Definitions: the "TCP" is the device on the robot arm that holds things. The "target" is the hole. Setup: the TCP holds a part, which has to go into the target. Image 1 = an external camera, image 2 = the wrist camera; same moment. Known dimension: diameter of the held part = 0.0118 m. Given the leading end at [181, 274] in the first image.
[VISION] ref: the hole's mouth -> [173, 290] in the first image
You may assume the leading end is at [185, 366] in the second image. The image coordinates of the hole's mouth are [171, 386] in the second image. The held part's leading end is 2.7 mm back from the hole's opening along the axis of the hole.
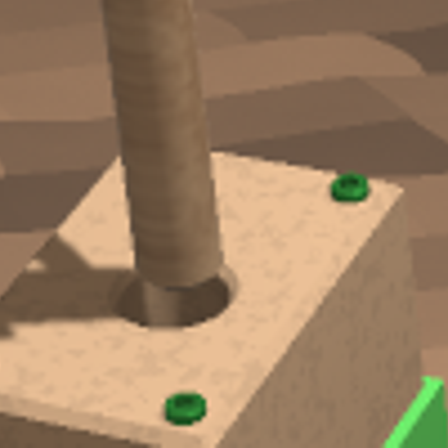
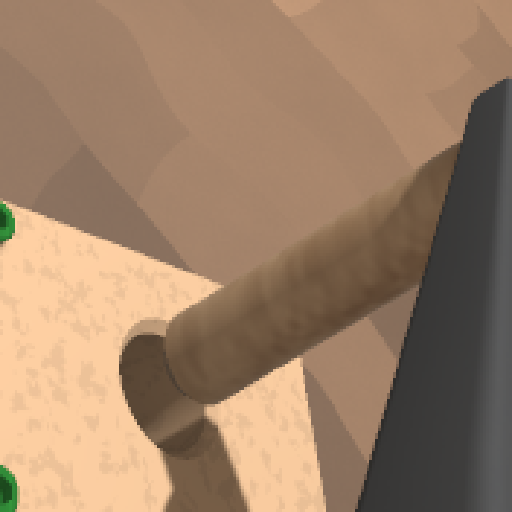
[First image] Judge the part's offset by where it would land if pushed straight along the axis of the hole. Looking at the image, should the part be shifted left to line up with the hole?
Yes
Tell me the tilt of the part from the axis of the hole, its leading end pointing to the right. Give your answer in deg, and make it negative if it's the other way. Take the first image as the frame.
0
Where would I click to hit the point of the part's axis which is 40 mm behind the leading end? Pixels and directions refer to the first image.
[148, 16]
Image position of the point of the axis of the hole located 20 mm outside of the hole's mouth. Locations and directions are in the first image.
[157, 163]
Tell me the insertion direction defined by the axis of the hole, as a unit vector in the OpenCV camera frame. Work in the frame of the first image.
[0.13, 0.92, 0.38]
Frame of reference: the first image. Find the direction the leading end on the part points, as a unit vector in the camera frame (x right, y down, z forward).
[0.13, 0.92, 0.38]
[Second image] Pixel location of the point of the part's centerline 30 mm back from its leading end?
[377, 250]
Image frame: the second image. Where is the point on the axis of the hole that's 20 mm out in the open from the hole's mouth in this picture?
[297, 311]
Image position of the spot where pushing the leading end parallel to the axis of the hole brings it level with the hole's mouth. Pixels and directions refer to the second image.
[169, 376]
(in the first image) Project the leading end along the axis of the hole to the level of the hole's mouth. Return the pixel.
[183, 291]
